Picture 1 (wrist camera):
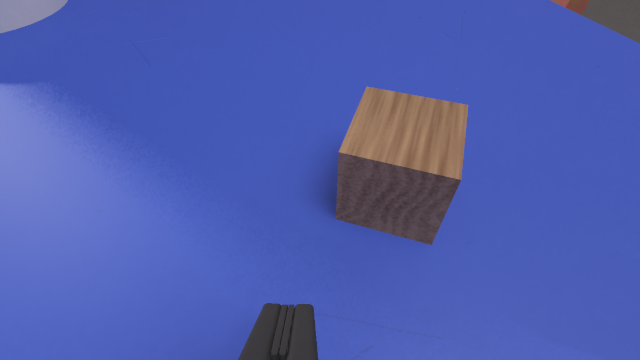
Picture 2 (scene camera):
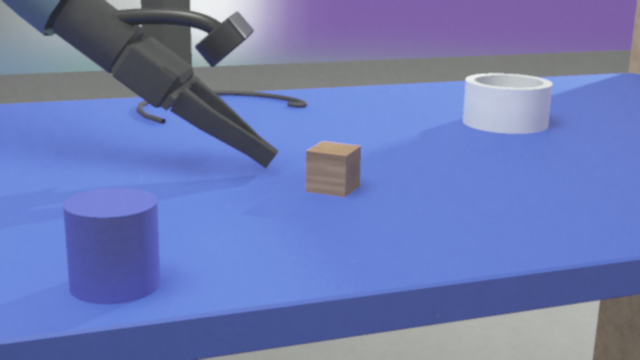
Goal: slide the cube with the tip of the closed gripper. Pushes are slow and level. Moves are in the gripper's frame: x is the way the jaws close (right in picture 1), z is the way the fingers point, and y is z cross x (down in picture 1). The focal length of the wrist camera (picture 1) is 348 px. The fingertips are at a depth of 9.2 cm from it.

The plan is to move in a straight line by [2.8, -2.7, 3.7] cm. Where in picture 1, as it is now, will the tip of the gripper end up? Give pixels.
[379, 197]

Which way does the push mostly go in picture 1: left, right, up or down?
up

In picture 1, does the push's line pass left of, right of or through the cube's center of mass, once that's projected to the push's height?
Through it

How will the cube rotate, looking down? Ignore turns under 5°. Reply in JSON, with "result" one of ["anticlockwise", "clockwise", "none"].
{"result": "none"}

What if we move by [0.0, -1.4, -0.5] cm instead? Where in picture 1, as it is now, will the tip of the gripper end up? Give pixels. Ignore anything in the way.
[285, 294]
